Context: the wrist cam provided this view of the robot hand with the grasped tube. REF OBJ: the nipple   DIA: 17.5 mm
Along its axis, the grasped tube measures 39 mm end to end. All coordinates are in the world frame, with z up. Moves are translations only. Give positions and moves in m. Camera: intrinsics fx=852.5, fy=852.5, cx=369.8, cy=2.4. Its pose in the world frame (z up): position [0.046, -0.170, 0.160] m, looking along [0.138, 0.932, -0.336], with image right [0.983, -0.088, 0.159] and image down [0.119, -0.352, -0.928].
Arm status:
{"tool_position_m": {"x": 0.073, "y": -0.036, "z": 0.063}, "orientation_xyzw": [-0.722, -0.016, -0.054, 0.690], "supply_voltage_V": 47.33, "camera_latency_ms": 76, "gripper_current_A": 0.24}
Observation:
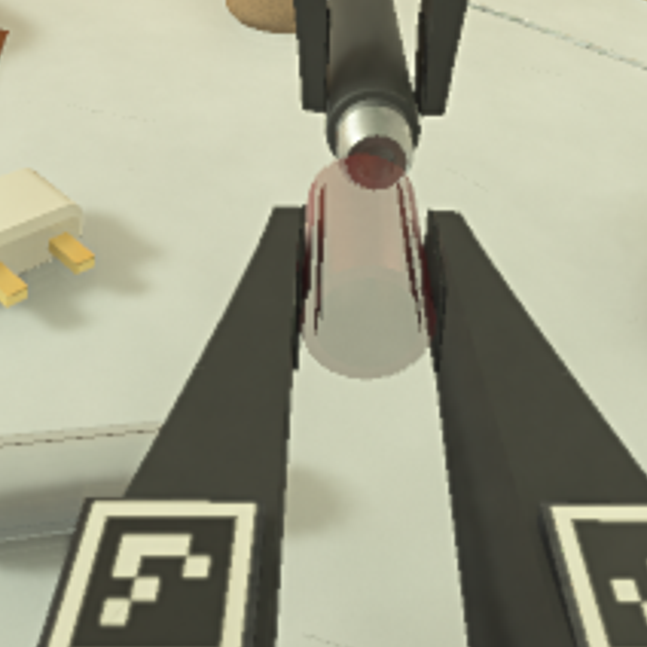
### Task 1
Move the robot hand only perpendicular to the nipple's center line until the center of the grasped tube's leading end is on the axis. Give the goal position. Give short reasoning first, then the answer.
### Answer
Now at {"x": 0.073, "y": -0.036, "z": 0.063}
Move by {"x": 0.003, "y": 0.000, "z": 0.004}
x: 0.073 + 0.003 = 0.076
y: -0.036 + 0.000 = -0.036
z: 0.063 + 0.004 = 0.067
Final answer: {"x": 0.076, "y": -0.036, "z": 0.067}
